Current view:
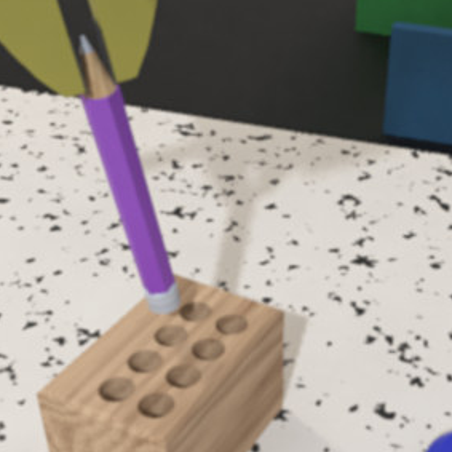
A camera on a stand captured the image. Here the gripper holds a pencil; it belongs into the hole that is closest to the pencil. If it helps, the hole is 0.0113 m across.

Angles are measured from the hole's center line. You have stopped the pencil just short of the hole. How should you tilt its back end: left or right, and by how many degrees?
Right, 8°
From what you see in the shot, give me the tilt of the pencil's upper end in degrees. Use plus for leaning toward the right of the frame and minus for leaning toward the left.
-8°
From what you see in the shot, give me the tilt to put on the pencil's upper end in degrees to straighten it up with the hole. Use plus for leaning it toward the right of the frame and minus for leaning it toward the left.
8°
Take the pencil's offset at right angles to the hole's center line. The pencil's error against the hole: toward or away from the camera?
Away
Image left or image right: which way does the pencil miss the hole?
Image left
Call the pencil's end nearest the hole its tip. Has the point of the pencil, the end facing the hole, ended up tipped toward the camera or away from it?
Away from it
